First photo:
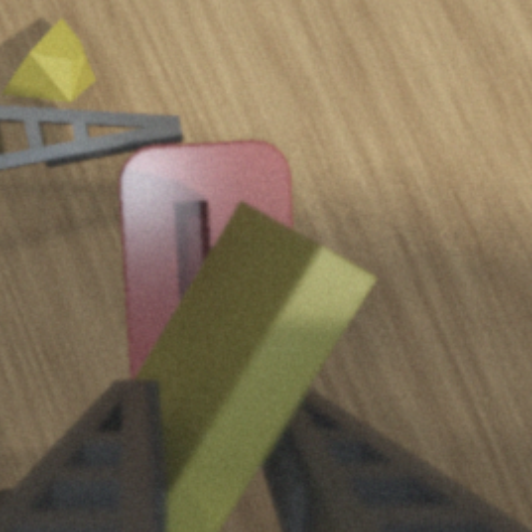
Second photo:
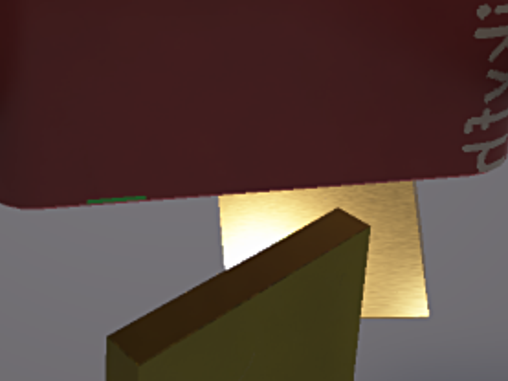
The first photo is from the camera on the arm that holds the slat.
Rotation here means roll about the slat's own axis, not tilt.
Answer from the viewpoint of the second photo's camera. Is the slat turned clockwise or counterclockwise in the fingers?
counterclockwise
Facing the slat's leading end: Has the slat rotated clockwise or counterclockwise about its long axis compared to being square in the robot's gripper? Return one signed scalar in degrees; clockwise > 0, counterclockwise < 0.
-31
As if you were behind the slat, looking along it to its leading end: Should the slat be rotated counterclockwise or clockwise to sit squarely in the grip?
counterclockwise
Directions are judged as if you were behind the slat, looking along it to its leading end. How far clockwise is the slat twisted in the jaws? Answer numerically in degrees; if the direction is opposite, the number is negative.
31
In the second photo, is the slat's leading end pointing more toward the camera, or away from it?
toward
